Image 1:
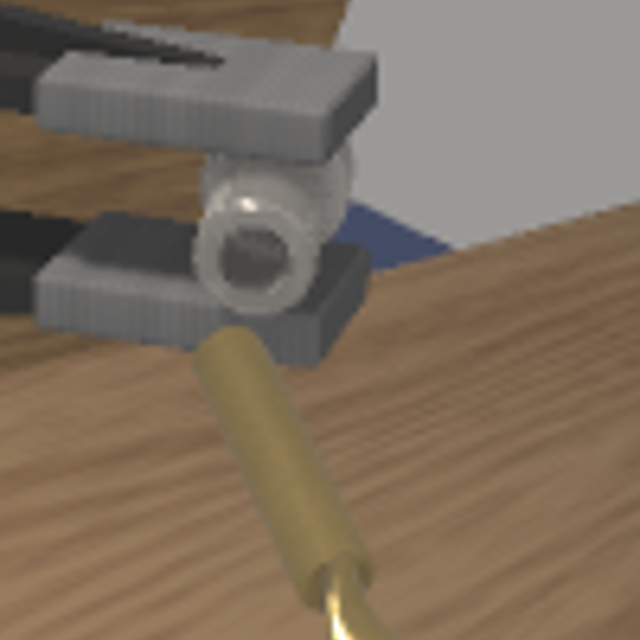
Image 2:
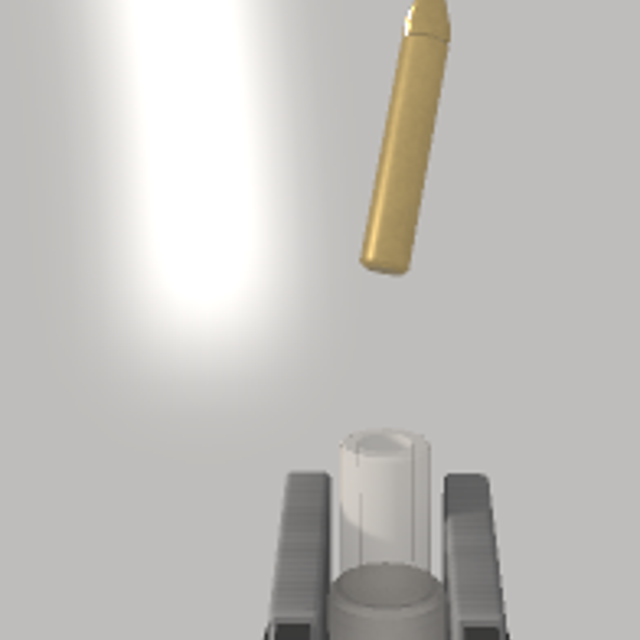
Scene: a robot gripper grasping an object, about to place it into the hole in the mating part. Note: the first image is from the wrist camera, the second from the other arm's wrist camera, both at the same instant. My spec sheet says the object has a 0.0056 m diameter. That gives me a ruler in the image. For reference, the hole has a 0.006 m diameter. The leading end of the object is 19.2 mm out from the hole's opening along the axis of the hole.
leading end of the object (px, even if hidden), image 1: (227,354)
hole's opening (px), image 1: (254,260)
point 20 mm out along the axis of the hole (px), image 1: (225,358)
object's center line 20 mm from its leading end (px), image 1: (306,517)
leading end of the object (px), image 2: (383,270)
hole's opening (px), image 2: (385,442)
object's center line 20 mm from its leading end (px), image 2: (415,97)
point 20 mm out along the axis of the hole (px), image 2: (383,263)
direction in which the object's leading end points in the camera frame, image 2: [-0.19, 0.93, -0.32]
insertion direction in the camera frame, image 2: [0.01, 1.00, 0.06]
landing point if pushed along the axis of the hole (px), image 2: (385,442)
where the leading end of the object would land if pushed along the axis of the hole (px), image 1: (254,260)
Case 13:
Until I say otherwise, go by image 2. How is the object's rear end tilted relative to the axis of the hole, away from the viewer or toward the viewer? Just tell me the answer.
away
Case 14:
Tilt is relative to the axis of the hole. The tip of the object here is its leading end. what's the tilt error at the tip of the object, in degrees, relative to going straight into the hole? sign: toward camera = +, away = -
+23°
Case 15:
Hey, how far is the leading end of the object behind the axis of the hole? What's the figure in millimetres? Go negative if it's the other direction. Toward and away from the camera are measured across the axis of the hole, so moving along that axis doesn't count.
0.0
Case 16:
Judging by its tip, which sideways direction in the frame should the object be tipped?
Right
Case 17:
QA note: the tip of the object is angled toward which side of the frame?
Left
